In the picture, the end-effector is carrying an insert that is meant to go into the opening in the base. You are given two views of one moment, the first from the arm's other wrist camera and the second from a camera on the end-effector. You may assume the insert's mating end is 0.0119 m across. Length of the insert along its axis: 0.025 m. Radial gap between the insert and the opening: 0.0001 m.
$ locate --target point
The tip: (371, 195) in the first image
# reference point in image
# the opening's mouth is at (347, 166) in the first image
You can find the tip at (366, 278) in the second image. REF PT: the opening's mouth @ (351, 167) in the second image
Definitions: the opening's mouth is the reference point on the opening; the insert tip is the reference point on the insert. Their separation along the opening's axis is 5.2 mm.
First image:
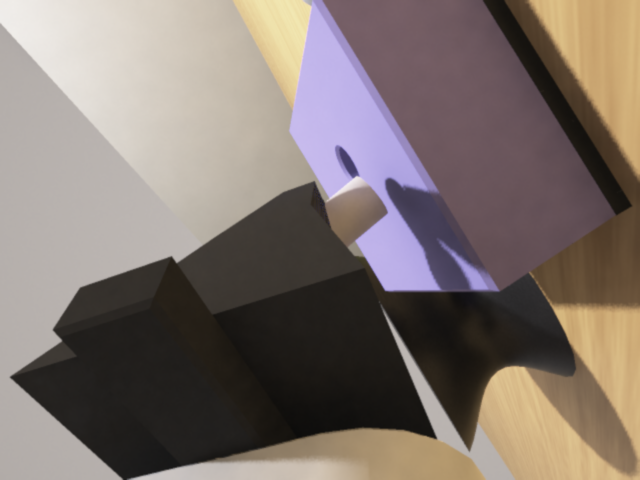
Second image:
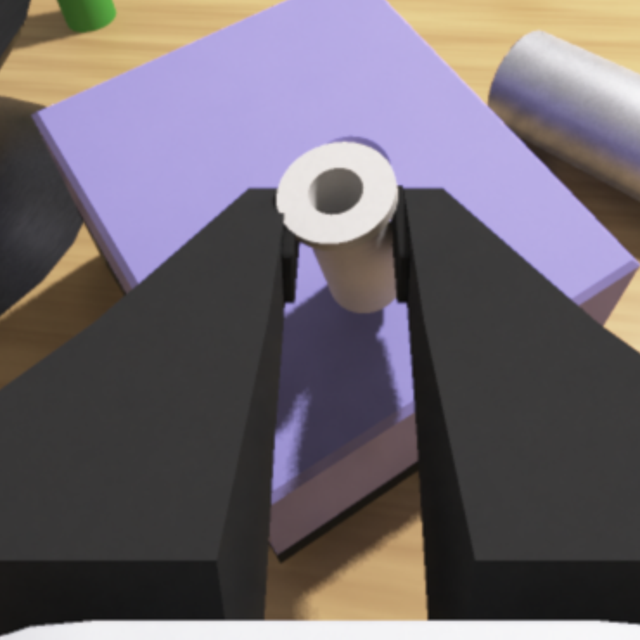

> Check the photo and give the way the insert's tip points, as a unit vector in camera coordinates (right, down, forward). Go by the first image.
[0.77, -0.64, 0.06]
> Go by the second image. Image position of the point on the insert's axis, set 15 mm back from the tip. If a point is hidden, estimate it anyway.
(349, 229)
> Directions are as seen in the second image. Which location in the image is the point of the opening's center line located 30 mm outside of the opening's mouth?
(352, 46)
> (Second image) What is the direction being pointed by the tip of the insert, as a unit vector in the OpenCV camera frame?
[0.18, 0.52, 0.83]
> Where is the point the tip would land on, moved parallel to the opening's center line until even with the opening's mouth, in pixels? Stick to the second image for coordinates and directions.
(365, 294)
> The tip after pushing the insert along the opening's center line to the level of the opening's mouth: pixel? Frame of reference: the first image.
(389, 185)
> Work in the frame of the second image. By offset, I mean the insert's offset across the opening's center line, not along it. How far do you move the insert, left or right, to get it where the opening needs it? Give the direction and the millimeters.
2.9 mm left
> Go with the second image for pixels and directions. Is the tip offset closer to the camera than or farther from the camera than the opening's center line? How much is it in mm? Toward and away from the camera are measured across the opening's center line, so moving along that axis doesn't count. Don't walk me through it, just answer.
25.3 mm closer
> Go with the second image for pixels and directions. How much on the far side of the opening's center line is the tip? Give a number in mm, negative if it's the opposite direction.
-25.3
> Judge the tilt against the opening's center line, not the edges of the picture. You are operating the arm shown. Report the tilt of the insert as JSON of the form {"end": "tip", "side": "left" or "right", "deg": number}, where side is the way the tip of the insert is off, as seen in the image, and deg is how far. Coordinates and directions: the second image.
{"end": "tip", "side": "right", "deg": 11}
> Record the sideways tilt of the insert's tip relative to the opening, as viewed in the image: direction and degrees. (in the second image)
Right, 11°
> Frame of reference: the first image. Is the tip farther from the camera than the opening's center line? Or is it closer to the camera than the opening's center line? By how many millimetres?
23.5 mm closer
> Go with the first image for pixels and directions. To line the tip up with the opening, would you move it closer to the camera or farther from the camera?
Farther
